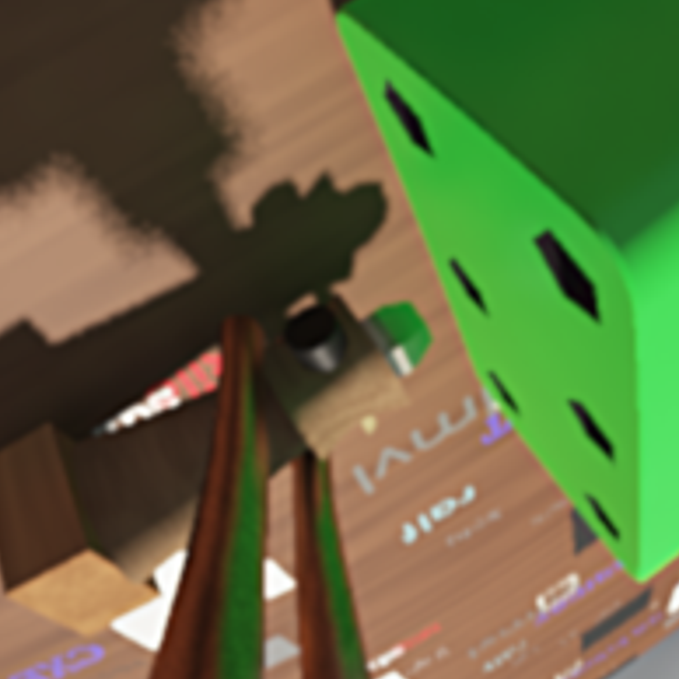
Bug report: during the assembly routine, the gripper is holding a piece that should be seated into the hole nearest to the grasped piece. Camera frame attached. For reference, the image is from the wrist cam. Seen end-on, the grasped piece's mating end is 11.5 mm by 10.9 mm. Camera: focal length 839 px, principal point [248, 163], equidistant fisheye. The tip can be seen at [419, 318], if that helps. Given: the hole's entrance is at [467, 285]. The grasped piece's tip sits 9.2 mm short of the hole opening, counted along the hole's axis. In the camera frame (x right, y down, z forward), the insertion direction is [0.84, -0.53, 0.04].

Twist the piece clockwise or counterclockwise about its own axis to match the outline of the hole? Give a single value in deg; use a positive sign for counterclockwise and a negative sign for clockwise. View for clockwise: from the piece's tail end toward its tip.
0.0

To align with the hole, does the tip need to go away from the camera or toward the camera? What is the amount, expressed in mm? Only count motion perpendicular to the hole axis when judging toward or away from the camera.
Can't tell exactly from this view: probably between 11 mm toward and 2 mm away. A closer look or another angle would help.
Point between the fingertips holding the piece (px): [277, 372]
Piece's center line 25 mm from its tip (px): [284, 405]
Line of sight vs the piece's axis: 83.2°
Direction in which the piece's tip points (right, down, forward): [0.84, -0.54, 0.05]
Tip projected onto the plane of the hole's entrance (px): [468, 285]
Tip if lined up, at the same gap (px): [419, 318]
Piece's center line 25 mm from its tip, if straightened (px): [284, 405]
